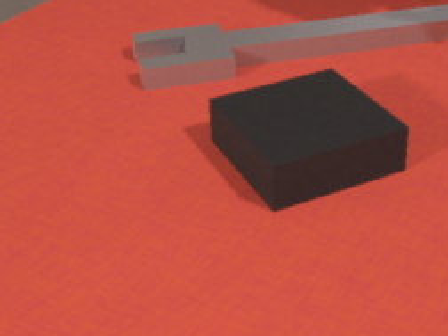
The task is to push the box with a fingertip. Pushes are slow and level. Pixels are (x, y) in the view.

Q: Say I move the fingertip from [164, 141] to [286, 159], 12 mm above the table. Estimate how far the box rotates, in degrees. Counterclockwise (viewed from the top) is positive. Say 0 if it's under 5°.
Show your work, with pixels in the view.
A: In the view, it goes mostly right.
The center of mass is at [305, 134].
The push's line passes below the center of mass.
Pushing right, below the center of mass, turns it counterclockwise.
Answer: 24
